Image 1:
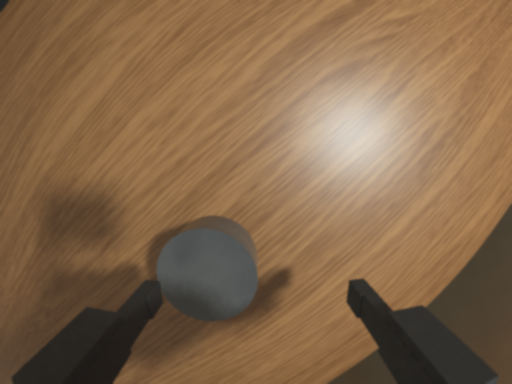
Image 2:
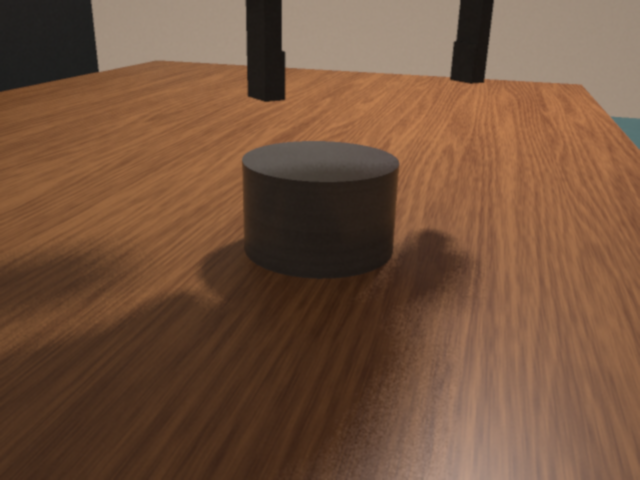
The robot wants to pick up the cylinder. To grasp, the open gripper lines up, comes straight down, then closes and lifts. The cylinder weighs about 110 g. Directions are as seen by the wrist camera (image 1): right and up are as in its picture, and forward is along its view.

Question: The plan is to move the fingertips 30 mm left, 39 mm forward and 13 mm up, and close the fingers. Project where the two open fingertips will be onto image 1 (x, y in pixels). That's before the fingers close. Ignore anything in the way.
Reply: (139, 251) and (285, 254)

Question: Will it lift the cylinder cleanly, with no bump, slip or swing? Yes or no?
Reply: Yes
